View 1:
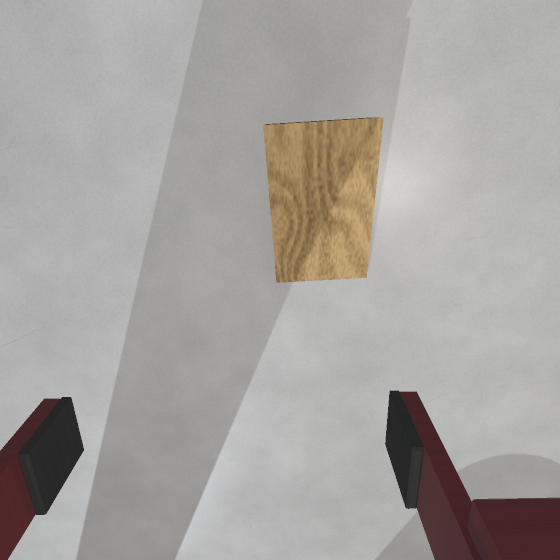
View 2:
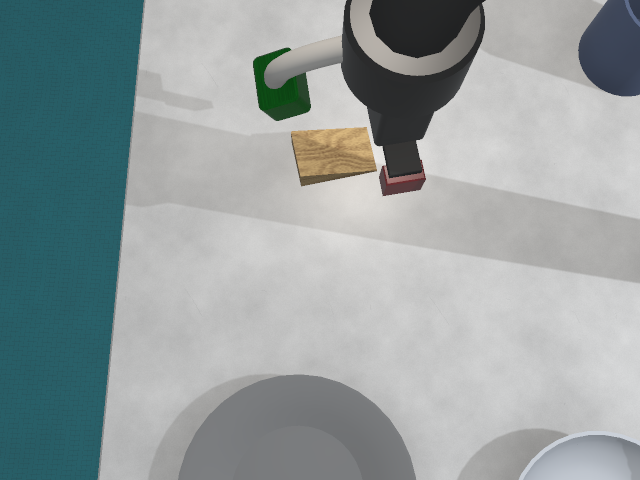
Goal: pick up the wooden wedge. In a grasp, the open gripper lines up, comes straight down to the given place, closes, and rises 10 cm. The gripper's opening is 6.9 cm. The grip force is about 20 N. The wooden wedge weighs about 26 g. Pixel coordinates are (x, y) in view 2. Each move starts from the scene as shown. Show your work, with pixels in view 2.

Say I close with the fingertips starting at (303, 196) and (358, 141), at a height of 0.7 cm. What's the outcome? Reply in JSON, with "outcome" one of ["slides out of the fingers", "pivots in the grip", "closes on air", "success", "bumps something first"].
Way in: a finger hits the wooden wedge at (353, 135).
Answer: {"outcome": "bumps something first"}

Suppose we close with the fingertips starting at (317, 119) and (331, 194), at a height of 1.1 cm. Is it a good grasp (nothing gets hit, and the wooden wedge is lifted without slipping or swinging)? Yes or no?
Way in: clear.
The fingers overlap it by 1.1 cm from their tips.
Width at the pads: 4.0 cm
Once gripped, the pads press on it head-on.
Weight: about 26 g
Center of mass: (324, 155), 0.0 cm horizontally from the middle of where it's gripped
The pads can hold that.
Answer: Yes

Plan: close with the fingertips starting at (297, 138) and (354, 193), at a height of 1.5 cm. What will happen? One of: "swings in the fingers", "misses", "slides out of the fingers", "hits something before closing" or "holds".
Way in: a finger hits the wooden wedge at (293, 135).
Answer: hits something before closing

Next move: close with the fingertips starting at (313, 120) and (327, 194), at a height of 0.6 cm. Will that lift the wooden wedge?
Way in: clear.
The fingers overlap it by 1.7 cm from their tips.
Width at the pads: 4.0 cm
Once gripped, the pads press on it head-on.
Weight: about 26 g
Center of mass: (324, 155), 0.3 cm horizontally from the middle of where it's gripped
The pads can hold that.
Answer: Yes.

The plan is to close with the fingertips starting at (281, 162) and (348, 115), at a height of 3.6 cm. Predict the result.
Way in: clear.
Between the pads: nothing. They close 0.8 cm short of it.
Answer: The fingers miss it, and close on air.

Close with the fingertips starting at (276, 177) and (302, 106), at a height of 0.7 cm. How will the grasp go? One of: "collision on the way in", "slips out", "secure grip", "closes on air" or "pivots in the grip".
Way in: clear.
The fingers overlap it by 2.1 cm from their tips.
They meet a corner or a slope.
That's too steep for friction to hold.
Answer: slips out

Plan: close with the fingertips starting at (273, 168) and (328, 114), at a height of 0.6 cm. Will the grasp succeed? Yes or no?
Way in: clear.
The fingers overlap it by 2.2 cm from their tips.
They meet a corner or a slope.
That's too steep for friction to hold.
Answer: No

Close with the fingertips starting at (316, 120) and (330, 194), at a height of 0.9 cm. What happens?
Way in: clear.
The fingers overlap it by 1.3 cm from their tips.
Width at the pads: 4.0 cm
Once gripped, the pads press on it head-on.
Weight: about 26 g
Center of mass: (324, 155), 0.1 cm horizontally from the middle of where it's gripped
The pads can hold that.
Answer: It's held firmly, and lifts cleanly.
